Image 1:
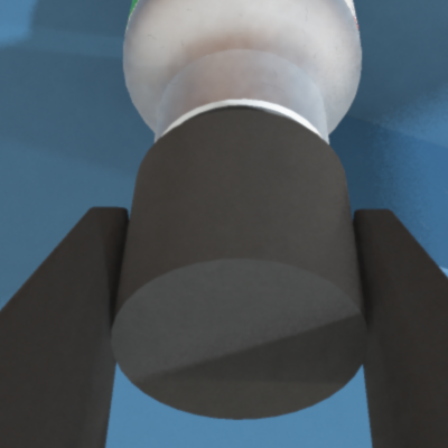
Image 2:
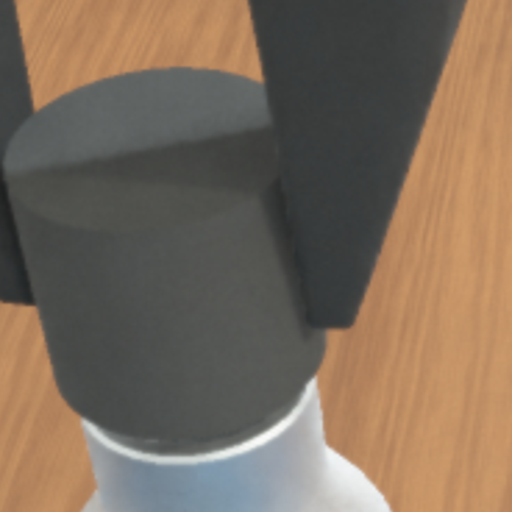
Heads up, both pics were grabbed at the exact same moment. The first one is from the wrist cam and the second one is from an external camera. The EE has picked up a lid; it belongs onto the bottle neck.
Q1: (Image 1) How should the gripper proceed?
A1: It's lined up and straight, so guide it straight on.
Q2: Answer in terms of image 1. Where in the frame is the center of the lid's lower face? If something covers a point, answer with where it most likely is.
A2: [241, 193]
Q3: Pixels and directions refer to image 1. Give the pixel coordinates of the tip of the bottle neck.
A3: [241, 175]
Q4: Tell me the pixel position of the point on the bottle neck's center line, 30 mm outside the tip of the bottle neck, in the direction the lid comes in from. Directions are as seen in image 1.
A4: [240, 315]
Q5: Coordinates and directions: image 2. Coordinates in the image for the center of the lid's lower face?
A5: [191, 351]
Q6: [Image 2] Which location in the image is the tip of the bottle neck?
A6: [196, 380]
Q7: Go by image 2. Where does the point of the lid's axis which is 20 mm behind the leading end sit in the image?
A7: [166, 221]
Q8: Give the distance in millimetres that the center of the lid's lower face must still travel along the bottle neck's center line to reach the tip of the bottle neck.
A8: 4.7 mm
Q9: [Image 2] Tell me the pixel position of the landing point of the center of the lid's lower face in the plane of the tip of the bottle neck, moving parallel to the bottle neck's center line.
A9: [196, 380]
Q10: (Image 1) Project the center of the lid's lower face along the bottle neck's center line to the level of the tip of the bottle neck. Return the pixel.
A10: [241, 175]
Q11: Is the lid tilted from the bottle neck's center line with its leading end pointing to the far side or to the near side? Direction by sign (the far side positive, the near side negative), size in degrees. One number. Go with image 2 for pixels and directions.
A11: 0
